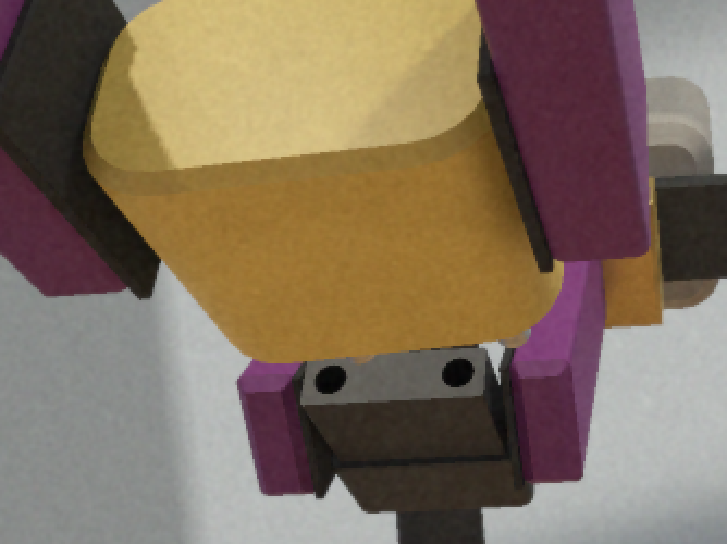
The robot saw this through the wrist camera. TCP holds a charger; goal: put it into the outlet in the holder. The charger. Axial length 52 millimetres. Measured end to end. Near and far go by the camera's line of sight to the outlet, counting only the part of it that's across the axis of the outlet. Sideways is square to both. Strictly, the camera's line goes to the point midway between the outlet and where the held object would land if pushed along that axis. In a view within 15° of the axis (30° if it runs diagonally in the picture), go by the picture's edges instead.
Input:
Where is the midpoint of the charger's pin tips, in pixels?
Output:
(438, 342)
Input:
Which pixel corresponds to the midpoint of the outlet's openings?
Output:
(394, 376)
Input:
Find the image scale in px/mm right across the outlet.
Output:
7.0
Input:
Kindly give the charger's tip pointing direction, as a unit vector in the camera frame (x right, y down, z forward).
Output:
[0.10, 0.57, 0.82]
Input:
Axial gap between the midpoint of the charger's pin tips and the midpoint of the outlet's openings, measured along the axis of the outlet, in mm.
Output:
25.2 mm
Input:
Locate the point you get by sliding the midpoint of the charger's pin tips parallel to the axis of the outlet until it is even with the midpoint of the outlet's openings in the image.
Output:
(478, 432)
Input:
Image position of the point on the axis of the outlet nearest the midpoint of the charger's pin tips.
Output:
(344, 282)
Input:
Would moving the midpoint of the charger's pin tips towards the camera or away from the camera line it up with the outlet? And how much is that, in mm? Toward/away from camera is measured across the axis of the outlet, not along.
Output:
14.8 mm away
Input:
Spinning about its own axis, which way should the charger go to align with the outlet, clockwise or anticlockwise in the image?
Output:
It should go clockwise.
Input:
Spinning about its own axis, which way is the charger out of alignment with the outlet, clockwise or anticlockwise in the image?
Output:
It's out anticlockwise.
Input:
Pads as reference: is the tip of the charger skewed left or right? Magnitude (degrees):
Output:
0°
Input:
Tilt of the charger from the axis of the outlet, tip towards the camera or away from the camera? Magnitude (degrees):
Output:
2° away
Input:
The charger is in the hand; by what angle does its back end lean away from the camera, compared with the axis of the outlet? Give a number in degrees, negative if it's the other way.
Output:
-2
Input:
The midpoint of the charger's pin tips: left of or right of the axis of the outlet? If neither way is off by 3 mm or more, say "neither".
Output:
right
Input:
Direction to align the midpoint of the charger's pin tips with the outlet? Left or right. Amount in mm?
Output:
7.1 mm left
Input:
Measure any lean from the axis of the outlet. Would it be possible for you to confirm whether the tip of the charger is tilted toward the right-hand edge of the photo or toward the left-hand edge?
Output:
It is tilted toward the right-hand edge.
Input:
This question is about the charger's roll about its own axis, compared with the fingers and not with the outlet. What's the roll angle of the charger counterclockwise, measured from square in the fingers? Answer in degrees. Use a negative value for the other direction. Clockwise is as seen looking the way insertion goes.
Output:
+3
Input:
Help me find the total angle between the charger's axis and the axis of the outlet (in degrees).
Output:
2
